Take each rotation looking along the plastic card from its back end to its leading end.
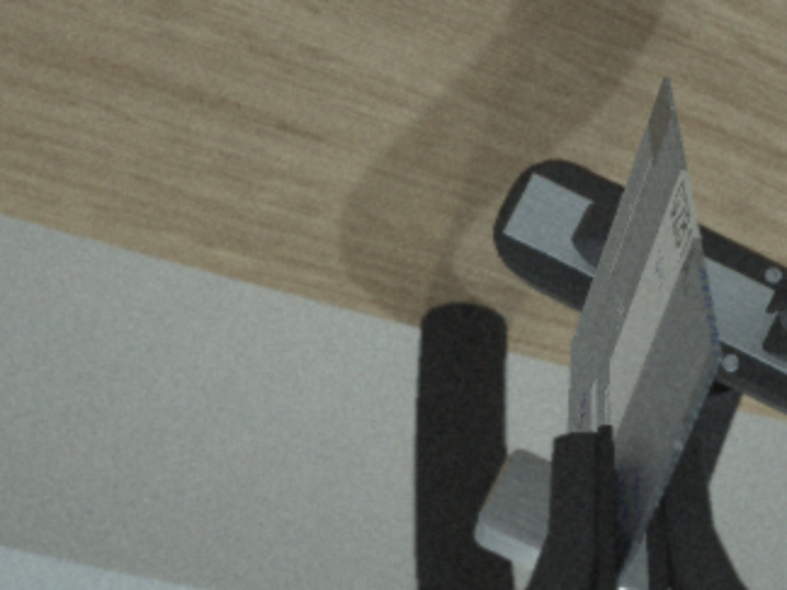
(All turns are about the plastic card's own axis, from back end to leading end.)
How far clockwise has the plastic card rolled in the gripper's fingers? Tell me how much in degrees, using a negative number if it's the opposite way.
+20
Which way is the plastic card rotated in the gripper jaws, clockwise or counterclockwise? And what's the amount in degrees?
20° clockwise
